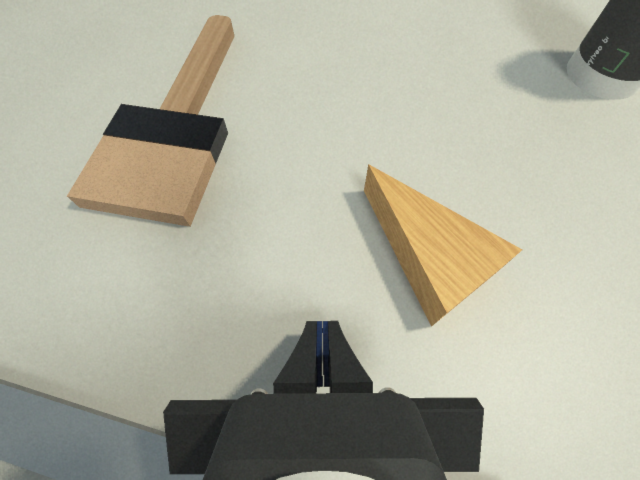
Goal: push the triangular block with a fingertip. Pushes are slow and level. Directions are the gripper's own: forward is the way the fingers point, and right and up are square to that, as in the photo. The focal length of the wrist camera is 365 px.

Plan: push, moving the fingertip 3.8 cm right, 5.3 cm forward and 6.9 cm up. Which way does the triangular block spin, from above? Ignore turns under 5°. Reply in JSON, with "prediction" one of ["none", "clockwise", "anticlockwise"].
{"prediction": "clockwise"}
